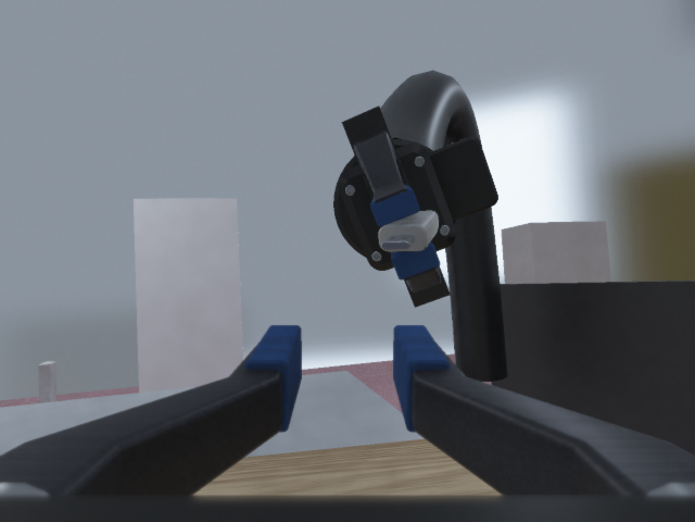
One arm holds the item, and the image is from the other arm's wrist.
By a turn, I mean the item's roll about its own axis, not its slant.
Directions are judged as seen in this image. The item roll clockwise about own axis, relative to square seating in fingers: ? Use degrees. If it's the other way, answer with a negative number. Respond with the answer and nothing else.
16.3

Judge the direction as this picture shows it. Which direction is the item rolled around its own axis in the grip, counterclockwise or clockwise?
clockwise

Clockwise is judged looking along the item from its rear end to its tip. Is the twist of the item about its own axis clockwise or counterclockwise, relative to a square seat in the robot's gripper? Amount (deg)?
counterclockwise, 16.3 degrees
